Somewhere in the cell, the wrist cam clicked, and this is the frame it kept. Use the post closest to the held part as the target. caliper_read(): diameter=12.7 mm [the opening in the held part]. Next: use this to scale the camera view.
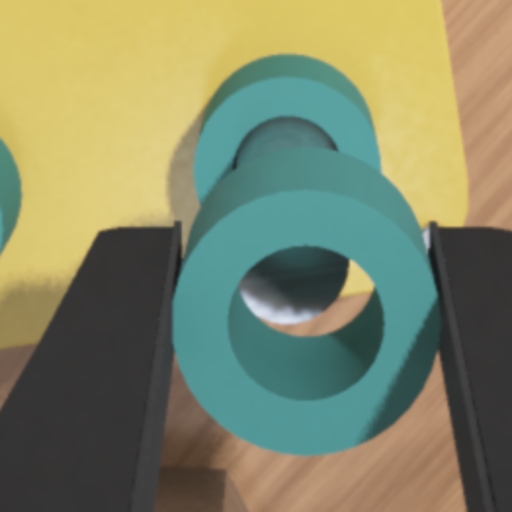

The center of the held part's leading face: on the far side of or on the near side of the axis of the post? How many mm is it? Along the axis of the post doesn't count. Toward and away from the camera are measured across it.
near side, 3 mm

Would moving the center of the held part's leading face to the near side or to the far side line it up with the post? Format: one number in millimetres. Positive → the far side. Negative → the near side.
3

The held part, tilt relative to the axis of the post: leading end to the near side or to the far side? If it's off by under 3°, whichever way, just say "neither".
neither

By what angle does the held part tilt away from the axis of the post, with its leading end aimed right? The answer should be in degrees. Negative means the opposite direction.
1

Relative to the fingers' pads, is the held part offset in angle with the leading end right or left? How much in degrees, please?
right, 1°

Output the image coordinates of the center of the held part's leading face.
[305, 266]

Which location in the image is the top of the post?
[287, 262]

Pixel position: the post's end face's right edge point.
[349, 261]

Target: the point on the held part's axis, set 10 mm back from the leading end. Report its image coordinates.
[305, 314]

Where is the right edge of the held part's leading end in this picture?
[427, 265]

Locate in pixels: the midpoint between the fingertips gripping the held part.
[305, 254]

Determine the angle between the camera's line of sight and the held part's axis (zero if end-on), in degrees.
22°

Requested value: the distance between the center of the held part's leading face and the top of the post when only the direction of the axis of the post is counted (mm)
8 mm

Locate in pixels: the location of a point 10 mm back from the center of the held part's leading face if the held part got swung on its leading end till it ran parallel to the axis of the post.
[307, 314]

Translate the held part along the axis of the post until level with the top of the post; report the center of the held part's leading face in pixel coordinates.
[304, 233]

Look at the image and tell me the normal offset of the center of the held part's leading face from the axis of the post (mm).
3 mm
